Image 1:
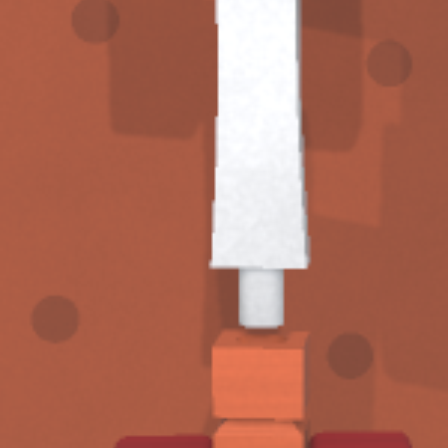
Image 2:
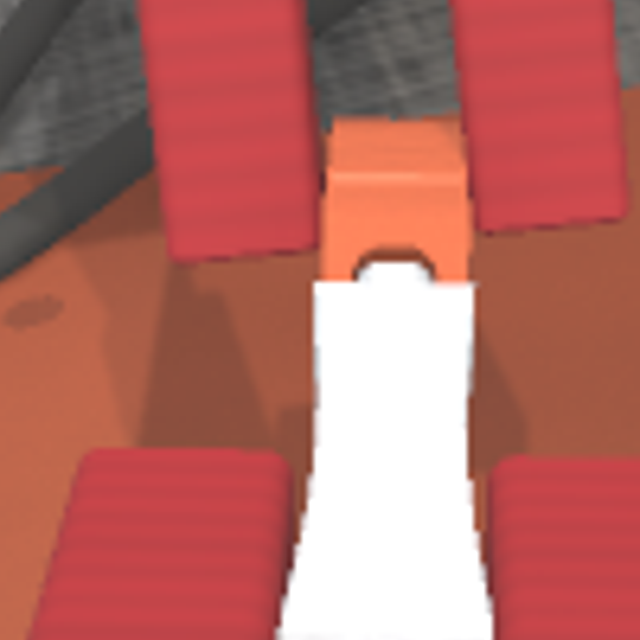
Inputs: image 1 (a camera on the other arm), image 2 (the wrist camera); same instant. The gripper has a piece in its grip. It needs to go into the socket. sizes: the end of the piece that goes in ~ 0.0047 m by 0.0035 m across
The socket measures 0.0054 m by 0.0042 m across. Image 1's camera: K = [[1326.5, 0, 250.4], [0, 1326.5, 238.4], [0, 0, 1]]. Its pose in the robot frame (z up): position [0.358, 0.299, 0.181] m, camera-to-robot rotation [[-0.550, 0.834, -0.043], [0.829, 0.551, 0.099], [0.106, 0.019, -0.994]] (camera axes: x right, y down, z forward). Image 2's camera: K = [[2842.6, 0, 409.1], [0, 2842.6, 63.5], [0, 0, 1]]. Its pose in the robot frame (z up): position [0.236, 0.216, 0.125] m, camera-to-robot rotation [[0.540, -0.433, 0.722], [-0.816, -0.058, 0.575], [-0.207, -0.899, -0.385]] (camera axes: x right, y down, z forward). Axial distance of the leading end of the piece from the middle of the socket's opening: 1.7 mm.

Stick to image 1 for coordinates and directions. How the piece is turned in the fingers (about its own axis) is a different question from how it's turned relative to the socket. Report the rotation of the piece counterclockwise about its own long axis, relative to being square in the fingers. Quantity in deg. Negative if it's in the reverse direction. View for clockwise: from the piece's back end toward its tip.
0

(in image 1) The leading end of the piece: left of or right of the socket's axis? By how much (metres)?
0.000 m

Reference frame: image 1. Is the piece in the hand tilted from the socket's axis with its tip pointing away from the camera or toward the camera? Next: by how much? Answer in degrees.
0 degrees

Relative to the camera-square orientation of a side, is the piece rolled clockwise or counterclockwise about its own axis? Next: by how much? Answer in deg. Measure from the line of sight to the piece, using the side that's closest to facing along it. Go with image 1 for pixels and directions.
Can't tell exactly from this view: probably between 33 degrees clockwise and 2 degrees clockwise. I'd look again from closer, or from another side.
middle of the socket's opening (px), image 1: (261, 339)
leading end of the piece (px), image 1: (261, 323)
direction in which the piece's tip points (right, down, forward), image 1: [0.01, 0.99, 0.16]
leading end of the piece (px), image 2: (394, 286)
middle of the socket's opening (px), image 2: (394, 277)
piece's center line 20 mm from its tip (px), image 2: (392, 405)
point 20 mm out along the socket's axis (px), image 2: (392, 394)
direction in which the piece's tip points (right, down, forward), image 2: [0.00, -0.26, 0.97]
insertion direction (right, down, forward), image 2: [0.00, -0.26, 0.97]
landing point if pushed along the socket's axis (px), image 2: (394, 277)
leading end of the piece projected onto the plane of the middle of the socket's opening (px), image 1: (261, 339)

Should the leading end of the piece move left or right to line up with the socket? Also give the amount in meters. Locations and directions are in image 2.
0.000 m
